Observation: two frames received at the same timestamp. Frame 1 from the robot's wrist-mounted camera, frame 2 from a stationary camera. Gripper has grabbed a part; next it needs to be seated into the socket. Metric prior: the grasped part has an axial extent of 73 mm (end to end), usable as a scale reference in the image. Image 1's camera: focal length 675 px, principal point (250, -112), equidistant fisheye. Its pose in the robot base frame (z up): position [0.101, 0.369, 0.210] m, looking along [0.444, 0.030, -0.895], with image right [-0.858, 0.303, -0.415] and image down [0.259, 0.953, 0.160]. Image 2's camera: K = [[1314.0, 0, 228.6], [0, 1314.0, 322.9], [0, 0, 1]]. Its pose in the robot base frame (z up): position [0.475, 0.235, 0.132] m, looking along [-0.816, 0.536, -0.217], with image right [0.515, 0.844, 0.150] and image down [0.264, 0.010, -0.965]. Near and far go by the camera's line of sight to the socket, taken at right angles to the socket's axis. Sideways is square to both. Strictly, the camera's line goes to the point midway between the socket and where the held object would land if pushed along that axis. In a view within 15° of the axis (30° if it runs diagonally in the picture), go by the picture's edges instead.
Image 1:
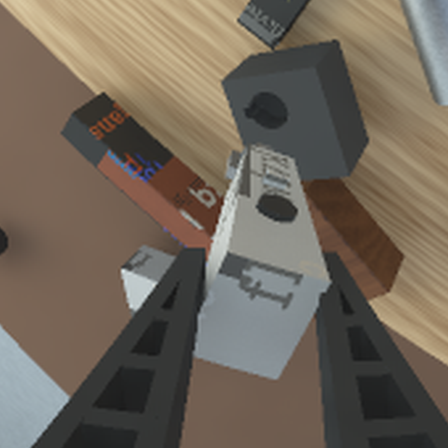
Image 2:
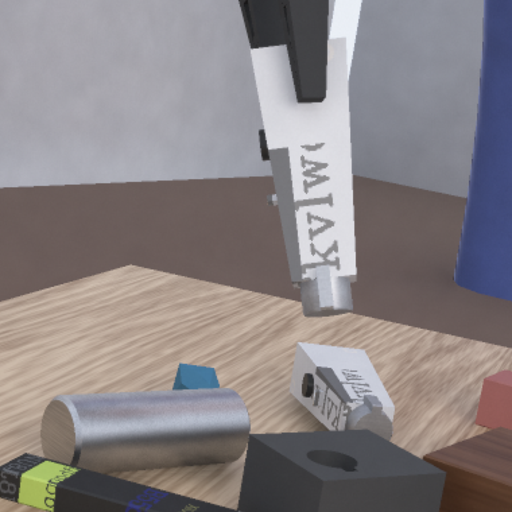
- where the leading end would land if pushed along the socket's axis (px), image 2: (306, 441)
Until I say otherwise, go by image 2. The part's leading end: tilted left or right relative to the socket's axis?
right
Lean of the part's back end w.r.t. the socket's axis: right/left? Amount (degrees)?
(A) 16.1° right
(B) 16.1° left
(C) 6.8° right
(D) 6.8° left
B
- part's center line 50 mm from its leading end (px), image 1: (256, 257)
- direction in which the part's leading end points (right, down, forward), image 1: [0.03, -0.01, 1.00]
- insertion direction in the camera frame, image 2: [-0.15, 0.96, 0.22]
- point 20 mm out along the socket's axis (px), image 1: (243, 138)
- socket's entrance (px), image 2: (332, 459)
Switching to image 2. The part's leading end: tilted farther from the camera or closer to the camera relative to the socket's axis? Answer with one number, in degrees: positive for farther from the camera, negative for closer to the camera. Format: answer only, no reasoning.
-18.8
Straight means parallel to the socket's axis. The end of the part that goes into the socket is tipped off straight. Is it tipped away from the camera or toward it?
toward
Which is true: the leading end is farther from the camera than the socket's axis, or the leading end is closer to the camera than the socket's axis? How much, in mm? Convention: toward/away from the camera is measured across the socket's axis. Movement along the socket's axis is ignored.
farther, 11.1 mm
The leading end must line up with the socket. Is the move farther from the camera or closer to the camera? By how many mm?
closer, 11.1 mm
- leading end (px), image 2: (328, 313)
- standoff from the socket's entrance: 36.8 mm
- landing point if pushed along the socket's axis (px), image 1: (305, 108)
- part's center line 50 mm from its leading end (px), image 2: (308, 134)
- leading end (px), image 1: (259, 164)
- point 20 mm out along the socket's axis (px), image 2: (344, 387)
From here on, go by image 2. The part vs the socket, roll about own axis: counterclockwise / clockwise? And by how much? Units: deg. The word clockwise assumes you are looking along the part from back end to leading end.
clockwise, 37.7°
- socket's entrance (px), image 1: (268, 110)
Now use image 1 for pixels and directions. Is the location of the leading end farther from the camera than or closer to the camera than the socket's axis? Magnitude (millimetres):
closer, 10.3 mm
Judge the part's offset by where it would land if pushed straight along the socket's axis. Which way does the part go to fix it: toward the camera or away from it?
Away from the camera, 10.3 mm.
